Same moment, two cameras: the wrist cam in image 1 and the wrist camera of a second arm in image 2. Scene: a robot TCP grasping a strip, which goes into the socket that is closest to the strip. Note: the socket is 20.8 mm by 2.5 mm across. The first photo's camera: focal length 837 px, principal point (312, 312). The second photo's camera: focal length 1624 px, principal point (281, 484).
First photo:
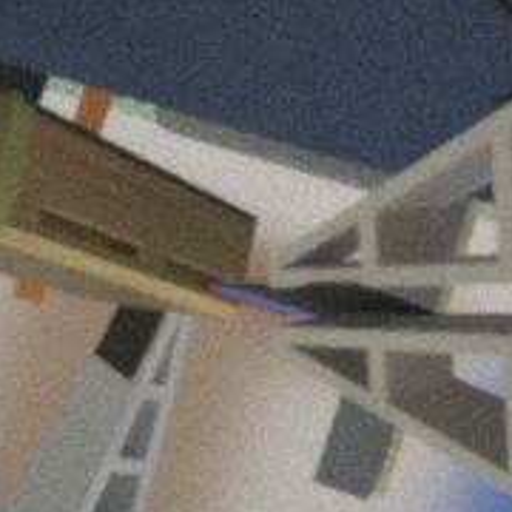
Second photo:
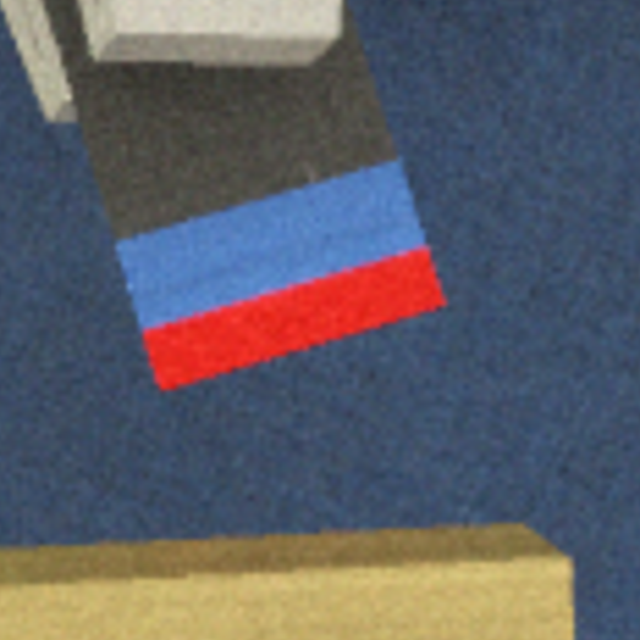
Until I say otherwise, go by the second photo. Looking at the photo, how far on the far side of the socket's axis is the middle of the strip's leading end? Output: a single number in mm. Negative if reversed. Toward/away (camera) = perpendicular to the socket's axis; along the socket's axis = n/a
-3.7

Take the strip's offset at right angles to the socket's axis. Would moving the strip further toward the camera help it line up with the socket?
No

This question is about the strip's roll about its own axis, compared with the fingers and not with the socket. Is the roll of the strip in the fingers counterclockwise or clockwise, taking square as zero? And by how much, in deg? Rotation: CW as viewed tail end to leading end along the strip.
21° clockwise

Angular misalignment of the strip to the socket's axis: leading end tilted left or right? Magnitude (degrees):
14° right

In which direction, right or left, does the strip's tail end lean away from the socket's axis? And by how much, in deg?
14° left

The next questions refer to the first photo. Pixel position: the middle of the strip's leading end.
(242, 299)

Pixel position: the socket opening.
(202, 276)

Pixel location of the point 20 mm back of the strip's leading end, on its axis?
(318, 300)

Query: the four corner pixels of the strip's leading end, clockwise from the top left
(197, 281), (284, 309), (282, 315), (196, 288)

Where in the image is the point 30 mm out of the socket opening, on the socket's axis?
(337, 291)

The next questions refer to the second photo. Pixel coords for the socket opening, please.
(334, 533)

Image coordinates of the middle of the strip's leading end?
(303, 348)

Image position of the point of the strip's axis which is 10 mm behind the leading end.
(257, 203)

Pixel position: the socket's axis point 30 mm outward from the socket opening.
(311, 90)

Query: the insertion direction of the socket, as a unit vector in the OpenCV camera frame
[0.05, 1.00, -0.05]

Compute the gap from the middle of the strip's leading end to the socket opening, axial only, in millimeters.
12.0

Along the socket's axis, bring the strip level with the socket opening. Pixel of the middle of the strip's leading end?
(312, 533)

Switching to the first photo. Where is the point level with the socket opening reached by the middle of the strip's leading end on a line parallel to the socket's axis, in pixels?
(191, 292)
